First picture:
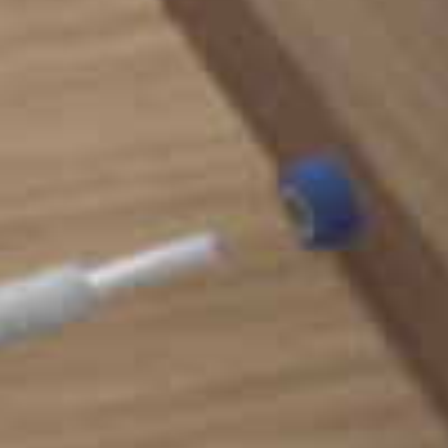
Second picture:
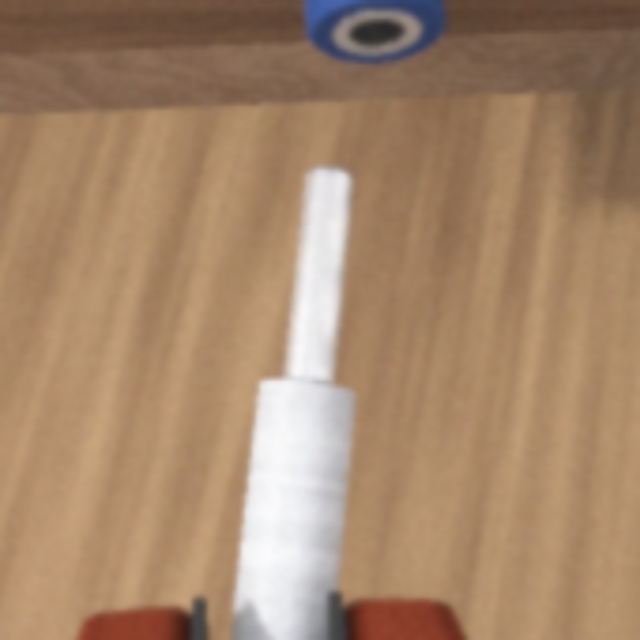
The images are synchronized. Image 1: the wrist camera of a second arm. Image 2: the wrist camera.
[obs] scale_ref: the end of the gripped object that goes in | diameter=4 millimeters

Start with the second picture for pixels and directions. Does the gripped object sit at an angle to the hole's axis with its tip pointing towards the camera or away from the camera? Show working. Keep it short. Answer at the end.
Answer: If it were straight, the gripped object would be seen about 66° from end-on
It's seen about 74° from end-on
Its back end leans 74 - 66 = 8° away from the camera, so its tip points towards the camera
Answer: Towards
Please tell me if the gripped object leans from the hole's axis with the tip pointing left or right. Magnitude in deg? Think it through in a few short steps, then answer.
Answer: Tip at [330, 170]
30 mm back along its center line: [291, 548]
If it were straight, that would be at [357, 543]
The difference has a component of 68.2 px left
At about 13.39 px/mm, that's 68.2 / 13.39 = 5.1 mm
Its back end leans asin(5.1 / 30) = 10° that way, so its tip points right
Answer: 10° right
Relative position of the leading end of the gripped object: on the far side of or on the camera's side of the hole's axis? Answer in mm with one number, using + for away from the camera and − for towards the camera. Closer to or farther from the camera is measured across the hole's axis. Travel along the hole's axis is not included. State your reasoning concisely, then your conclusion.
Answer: The second picture: tip at [330, 170], hole at [377, 32]
The first picture: tip at [217, 246], hole at [297, 212]
Let g be the gap along the axis, d the offset away from the second picture's camera, and s the offset to the right in the second picture
s ≈ -4.7 mm
In the second picture it looks 11.0 mm out along the axis: 0.87 g + 0.49 d + 0.01 s = 11.0
In the first picture it looks 0.4 mm across the axis (down is positive): 0.65 d + 0.76 s = 0.4
Solving: g = 9.3 mm, d = 6.1 mm
Answer: +6.1
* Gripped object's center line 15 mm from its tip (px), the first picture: [107, 282]
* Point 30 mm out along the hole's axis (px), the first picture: [80, 295]
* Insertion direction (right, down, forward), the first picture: [0.91, -0.33, 0.25]
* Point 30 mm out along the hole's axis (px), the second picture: [409, 391]
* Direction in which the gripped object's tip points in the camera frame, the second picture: [0.12, -0.93, 0.35]
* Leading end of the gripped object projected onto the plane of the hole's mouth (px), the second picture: [323, 71]
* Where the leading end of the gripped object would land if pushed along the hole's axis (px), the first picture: [280, 222]
